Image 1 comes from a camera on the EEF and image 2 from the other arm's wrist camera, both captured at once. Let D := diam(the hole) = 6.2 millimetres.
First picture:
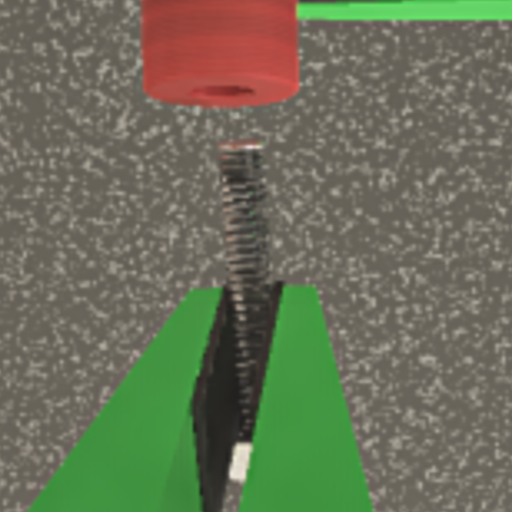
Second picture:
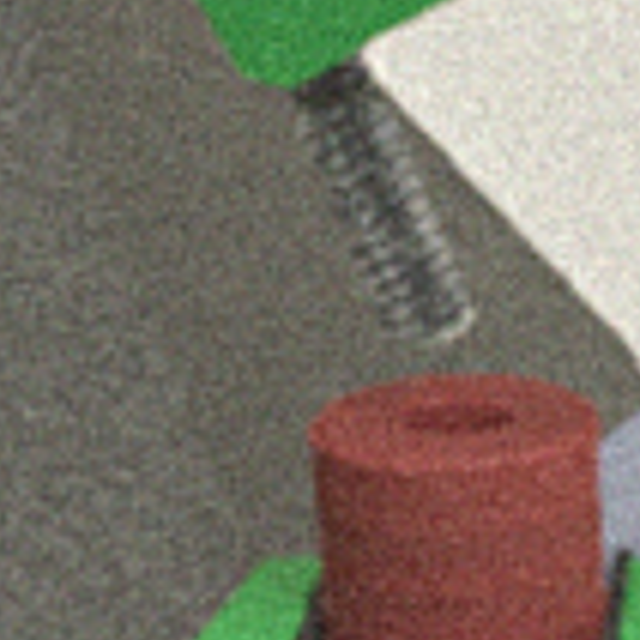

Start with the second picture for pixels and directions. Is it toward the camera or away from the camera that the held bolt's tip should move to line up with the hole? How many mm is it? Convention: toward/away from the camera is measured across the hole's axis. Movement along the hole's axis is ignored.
away, 2 mm
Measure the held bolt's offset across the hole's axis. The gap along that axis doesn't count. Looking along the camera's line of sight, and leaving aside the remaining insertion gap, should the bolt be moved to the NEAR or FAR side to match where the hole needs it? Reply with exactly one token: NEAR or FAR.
FAR
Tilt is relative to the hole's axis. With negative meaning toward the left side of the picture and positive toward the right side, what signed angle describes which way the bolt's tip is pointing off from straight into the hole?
+18°
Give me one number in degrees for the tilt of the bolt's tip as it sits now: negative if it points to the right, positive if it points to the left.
-18°
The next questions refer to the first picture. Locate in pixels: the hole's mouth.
(221, 92)
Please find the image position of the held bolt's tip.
(240, 142)
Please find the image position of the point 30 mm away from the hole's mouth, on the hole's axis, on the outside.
(228, 391)
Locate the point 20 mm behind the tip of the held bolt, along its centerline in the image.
(253, 333)
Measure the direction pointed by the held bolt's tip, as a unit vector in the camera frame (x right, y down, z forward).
[-0.04, -0.94, -0.34]
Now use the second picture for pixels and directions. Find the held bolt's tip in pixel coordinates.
(431, 335)
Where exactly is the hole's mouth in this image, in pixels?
(453, 415)
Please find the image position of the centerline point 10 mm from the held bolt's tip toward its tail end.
(357, 152)
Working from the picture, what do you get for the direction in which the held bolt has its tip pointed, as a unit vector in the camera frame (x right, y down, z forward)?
[0.33, 0.82, 0.48]
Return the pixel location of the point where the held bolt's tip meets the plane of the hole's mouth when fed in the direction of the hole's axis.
(437, 426)
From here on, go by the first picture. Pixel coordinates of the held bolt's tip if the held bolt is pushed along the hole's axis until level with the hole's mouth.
(239, 93)
